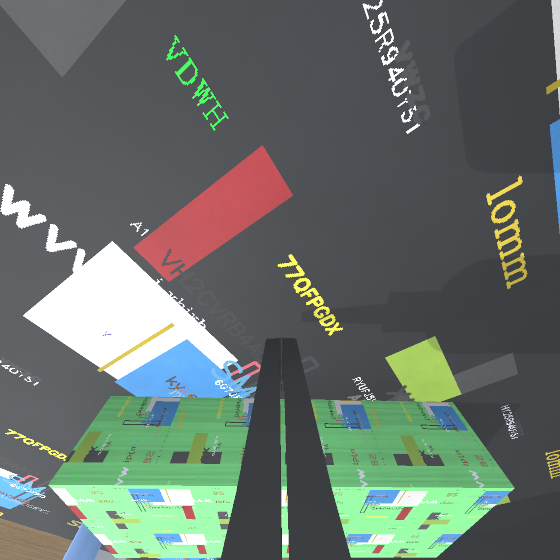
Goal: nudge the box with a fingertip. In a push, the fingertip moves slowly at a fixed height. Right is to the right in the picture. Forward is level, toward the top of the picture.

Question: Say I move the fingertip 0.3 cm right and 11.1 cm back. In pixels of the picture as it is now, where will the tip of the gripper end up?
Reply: (285, 471)

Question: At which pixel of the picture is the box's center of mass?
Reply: (282, 480)

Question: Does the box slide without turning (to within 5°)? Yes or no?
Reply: Yes
